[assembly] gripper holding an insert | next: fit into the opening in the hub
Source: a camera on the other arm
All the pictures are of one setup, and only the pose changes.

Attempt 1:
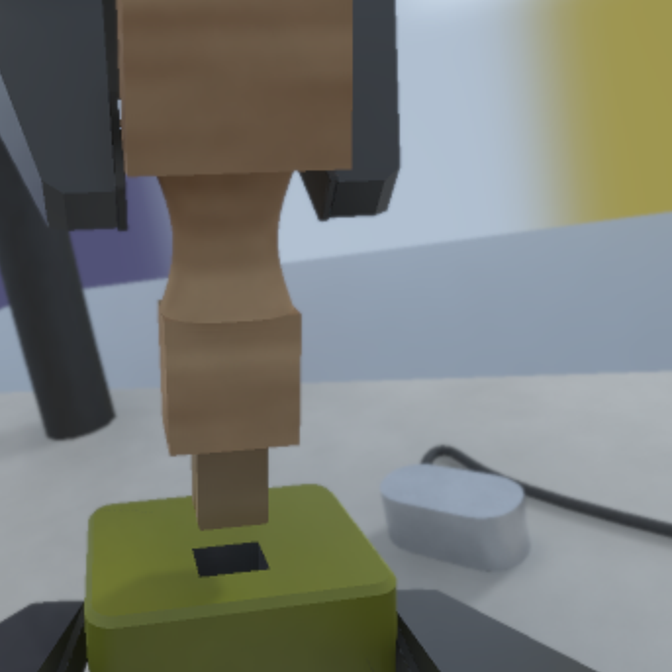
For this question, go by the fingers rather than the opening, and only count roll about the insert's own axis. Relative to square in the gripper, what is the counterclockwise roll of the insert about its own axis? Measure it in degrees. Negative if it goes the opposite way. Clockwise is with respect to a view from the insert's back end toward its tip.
0
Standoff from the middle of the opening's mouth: 4 mm

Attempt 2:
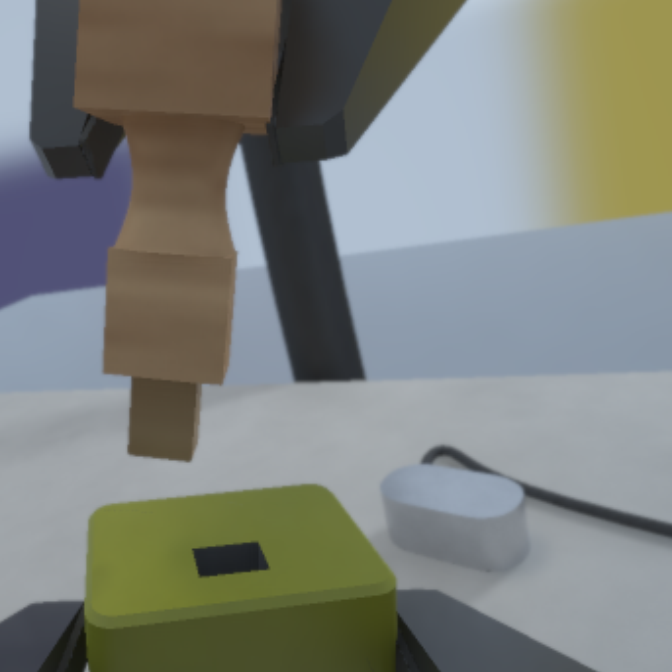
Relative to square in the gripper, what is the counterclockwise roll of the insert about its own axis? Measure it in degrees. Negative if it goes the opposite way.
10
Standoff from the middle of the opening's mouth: 9 mm

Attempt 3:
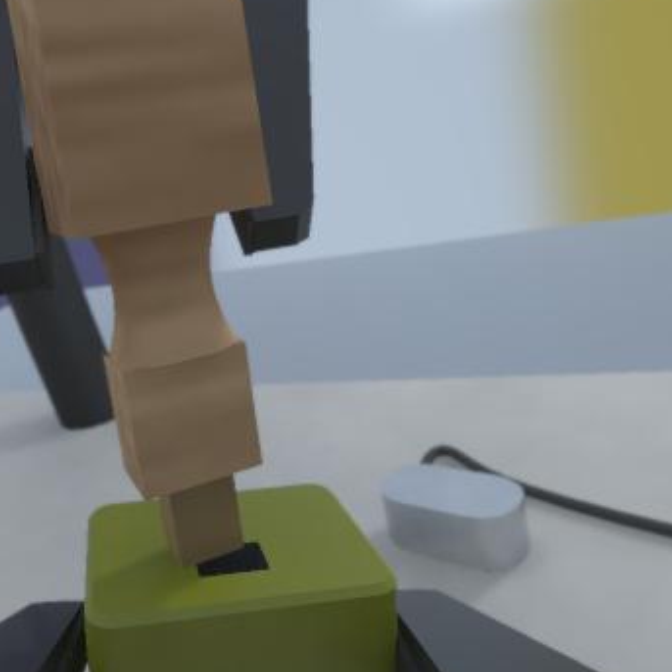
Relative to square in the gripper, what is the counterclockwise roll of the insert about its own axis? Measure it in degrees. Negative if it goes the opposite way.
12
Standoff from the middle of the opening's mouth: 1 mm

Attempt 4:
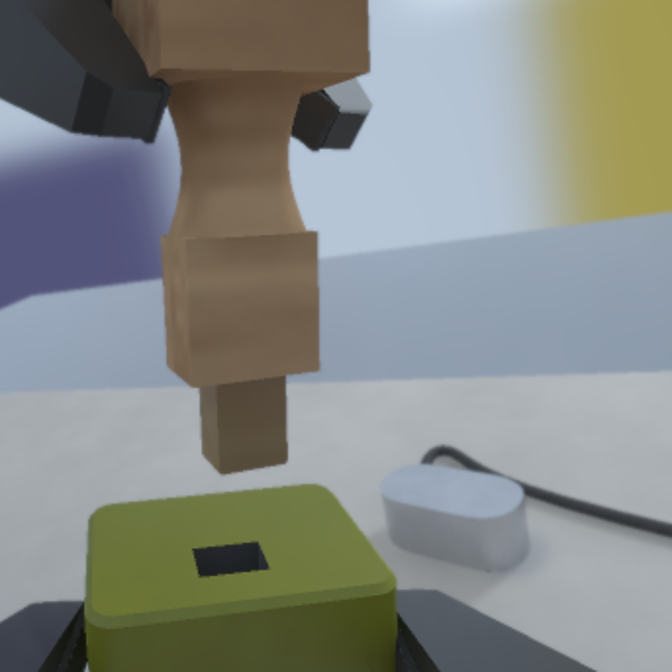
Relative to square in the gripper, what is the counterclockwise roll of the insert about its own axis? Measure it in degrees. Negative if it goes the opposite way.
-19
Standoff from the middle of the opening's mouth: 10 mm

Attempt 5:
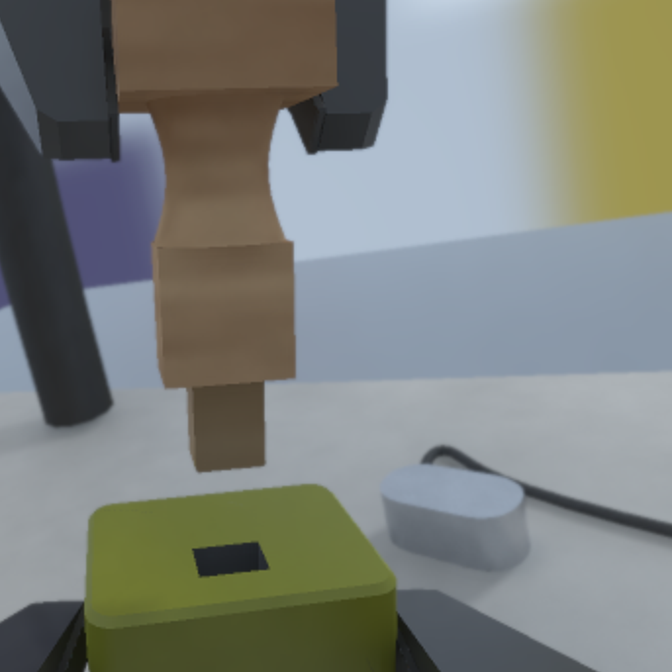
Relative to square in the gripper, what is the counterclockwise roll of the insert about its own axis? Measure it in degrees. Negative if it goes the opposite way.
0
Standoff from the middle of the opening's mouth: 10 mm
